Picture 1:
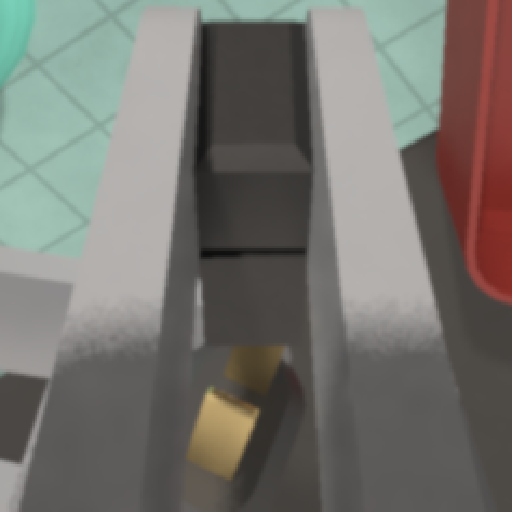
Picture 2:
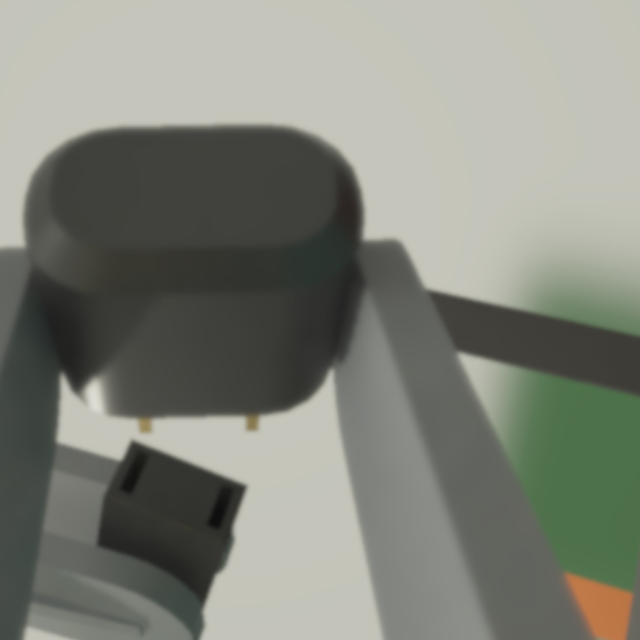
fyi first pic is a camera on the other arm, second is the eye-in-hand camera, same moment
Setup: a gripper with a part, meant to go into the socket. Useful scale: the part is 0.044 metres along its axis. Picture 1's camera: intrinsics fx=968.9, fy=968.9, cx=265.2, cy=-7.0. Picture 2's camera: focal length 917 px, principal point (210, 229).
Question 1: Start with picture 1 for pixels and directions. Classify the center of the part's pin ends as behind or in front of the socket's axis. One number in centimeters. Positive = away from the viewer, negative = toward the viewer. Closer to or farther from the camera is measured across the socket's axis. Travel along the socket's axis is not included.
0.0

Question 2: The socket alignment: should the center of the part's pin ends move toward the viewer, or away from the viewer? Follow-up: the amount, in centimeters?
0.0 cm

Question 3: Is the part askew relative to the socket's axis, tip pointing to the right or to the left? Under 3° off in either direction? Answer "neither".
Right

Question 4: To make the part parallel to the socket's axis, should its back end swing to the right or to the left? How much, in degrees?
Right, 12°

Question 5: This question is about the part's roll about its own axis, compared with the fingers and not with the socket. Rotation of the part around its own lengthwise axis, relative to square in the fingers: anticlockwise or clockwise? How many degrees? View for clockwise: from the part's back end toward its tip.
0°

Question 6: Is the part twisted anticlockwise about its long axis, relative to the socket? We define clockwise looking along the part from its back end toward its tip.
Yes

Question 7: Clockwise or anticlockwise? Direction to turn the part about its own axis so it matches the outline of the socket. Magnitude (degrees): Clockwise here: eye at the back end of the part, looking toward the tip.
Clockwise, 22°

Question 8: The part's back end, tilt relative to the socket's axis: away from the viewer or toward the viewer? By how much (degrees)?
Toward, 5°
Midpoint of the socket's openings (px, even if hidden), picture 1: (252, 270)
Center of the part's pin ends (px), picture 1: (252, 357)
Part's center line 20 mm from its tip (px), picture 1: (221, 441)
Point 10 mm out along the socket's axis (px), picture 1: (252, 318)
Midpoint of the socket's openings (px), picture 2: (177, 489)
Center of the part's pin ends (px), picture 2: (198, 409)
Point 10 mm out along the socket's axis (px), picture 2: (187, 450)
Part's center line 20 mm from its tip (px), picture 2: (196, 328)
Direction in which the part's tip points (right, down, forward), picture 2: [0.00, 0.58, 0.81]
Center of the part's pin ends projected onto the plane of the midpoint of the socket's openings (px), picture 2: (178, 489)
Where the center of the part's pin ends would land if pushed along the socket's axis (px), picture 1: (252, 269)
